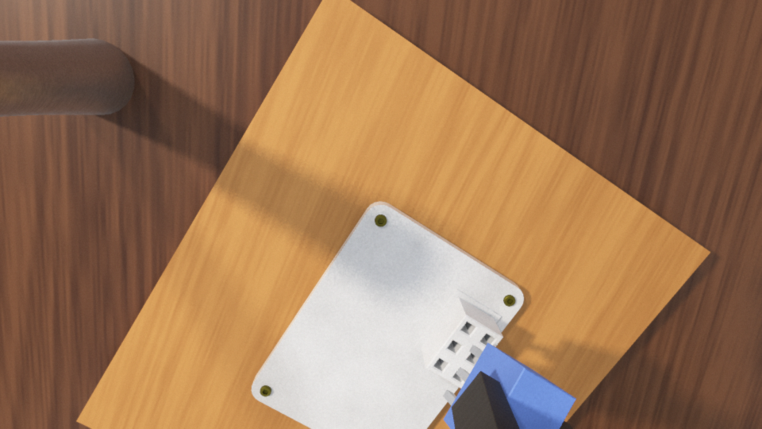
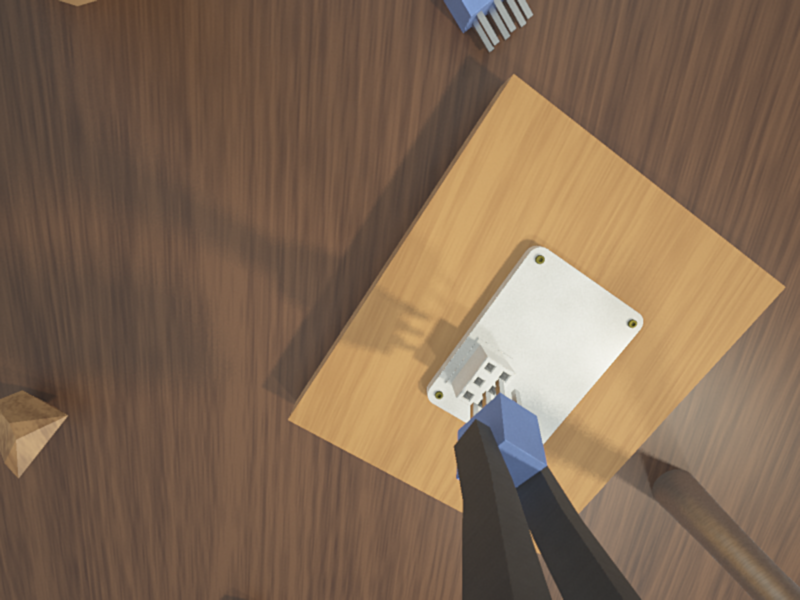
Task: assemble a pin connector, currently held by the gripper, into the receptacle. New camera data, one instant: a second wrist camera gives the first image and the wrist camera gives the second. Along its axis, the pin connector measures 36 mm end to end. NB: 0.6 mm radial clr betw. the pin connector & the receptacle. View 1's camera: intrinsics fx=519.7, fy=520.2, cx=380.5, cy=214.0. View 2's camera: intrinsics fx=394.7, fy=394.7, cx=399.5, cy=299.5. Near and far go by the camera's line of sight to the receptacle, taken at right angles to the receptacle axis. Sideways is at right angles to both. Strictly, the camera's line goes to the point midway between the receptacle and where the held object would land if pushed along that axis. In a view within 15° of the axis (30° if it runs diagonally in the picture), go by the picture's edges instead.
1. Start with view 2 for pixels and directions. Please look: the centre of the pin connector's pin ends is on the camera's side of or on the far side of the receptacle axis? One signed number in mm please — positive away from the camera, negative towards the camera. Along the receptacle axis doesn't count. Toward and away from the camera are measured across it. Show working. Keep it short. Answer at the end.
View 2: leading end at [494, 398], receptacle at [486, 386]
View 1: leading end at [471, 377], receptacle at [464, 353]
Let g be the gap along the axis, d the offset away from view 2's camera, and s the offset to the right in view 2
s ≈ 0.7 mm
In view 2 it looks 5.6 mm out along the axis: 0.51 g + 0.86 d = 5.6
In view 1 it looks 7.6 mm out along the axis: 0.53 g - 0.84 d + 0.11 s = 7.6
Solving: g = 12.6 mm, d = -1.0 mm
Final answer: -1.0

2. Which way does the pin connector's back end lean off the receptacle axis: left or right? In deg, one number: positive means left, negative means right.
+15

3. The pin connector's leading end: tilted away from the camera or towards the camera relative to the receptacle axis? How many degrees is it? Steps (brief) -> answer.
Leading end at [494, 398]
20 mm back along its center line: [497, 436]
If it were straight, that would be at [508, 426]
The difference has a component of 5.3 px away from the camera
At about 2.41 px/mm, that's 5.3 / 2.41 = 2.2 mm
Its back end leans asin(2.2 / 20) = 6° that way, so its leading end points towards the camera
Final answer: 6° towards

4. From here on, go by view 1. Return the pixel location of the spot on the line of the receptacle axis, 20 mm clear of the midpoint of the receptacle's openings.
[476, 388]

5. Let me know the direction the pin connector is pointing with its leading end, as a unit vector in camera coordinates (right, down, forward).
[-0.21, -0.04, 0.98]

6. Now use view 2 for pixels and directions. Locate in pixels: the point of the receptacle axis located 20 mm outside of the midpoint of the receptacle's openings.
[498, 410]

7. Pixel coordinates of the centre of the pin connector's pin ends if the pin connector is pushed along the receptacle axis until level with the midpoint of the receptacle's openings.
[486, 383]

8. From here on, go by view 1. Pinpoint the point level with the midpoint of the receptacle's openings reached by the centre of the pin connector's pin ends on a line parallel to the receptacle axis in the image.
[463, 356]
